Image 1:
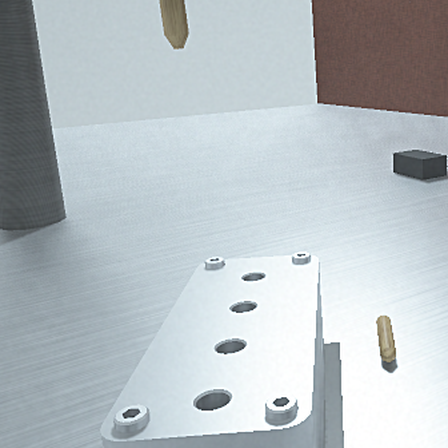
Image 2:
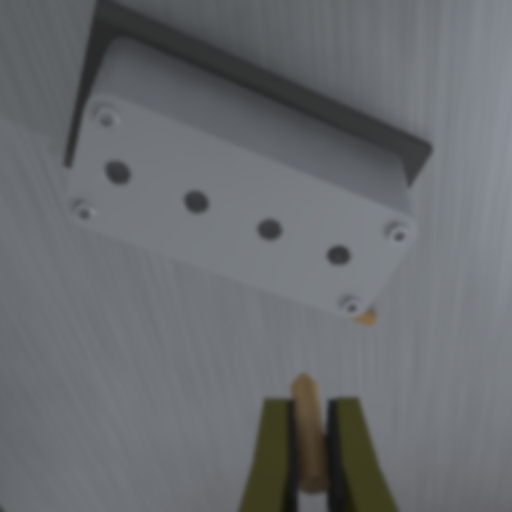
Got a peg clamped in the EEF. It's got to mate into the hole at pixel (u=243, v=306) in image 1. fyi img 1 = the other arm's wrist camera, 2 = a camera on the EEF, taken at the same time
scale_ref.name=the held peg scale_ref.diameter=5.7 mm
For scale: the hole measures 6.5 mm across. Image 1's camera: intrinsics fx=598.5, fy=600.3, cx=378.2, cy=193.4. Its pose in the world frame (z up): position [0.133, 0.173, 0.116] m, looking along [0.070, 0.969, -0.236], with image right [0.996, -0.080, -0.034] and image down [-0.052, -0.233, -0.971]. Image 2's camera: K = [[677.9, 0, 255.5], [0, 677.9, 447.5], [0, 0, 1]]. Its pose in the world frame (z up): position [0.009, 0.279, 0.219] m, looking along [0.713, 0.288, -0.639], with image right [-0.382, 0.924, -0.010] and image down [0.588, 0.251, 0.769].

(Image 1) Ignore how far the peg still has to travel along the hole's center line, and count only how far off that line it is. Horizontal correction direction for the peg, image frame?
right
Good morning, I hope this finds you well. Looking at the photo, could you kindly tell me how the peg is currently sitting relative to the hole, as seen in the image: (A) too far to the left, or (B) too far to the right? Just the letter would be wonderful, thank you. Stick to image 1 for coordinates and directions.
A
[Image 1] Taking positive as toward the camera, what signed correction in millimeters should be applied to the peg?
+5.0 mm
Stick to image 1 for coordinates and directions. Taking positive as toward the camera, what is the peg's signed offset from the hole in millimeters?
-5.0 mm
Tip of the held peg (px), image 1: [178, 48]
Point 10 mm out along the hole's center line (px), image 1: [240, 271]
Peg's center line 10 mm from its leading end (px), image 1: [172, 5]
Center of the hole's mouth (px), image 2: [269, 230]
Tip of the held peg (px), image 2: [302, 376]
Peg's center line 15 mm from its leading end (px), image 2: [308, 429]
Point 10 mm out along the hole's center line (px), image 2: [269, 251]
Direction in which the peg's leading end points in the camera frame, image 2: [-0.03, -0.75, 0.66]
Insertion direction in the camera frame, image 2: [0.01, -0.77, 0.64]
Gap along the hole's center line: 66.3 mm
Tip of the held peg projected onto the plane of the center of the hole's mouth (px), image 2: [294, 203]
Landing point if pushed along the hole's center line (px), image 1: [206, 304]
